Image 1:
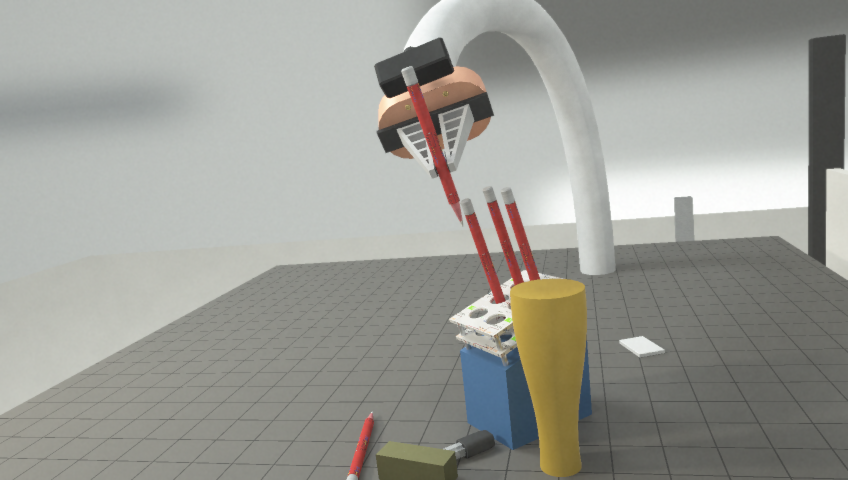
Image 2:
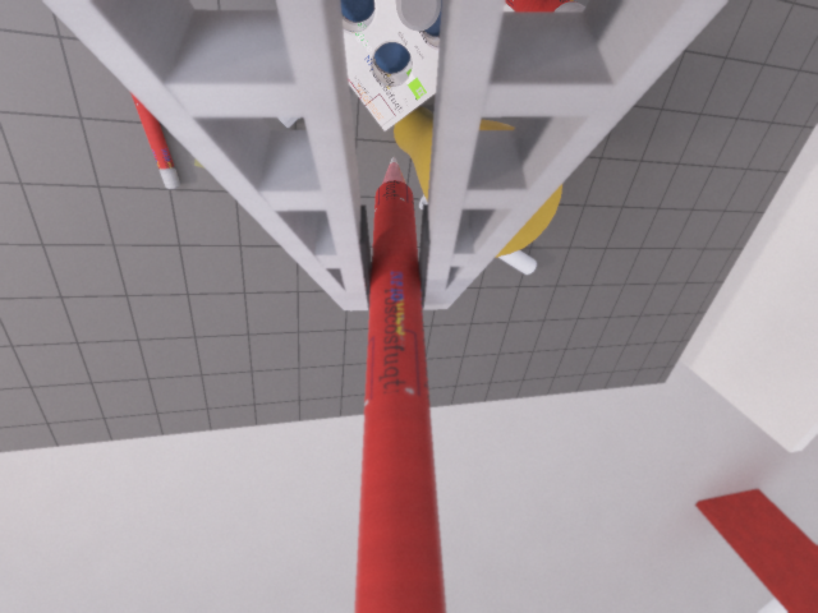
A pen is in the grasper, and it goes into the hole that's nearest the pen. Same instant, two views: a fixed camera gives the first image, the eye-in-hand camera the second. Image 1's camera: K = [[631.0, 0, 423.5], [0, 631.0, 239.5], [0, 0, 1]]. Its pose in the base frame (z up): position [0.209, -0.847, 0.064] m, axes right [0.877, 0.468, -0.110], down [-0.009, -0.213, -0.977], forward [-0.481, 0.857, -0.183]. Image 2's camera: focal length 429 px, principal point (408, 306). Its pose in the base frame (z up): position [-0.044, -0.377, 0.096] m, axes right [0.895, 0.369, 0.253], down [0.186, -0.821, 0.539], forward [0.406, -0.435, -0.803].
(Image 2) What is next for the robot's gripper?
It's lined up and straight, so slide it straight in.
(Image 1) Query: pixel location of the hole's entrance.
(496, 318)
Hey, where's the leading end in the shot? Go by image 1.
(463, 226)
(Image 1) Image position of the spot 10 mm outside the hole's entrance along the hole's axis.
(492, 308)
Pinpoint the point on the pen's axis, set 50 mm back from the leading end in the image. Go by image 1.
(442, 169)
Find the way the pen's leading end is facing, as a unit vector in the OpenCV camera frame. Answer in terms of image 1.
[0.34, 0.89, 0.31]
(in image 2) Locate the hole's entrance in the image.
(392, 65)
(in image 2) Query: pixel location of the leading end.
(393, 158)
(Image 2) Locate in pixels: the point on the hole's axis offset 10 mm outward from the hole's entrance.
(392, 72)
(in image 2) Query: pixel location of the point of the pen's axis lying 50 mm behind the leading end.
(395, 272)
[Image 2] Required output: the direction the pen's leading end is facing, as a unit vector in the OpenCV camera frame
[-0.03, -0.69, 0.73]
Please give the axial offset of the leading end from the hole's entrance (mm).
87.3 mm
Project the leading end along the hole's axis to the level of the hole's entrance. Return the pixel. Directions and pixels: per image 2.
(392, 68)
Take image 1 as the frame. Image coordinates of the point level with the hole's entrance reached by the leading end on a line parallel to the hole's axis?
(496, 319)
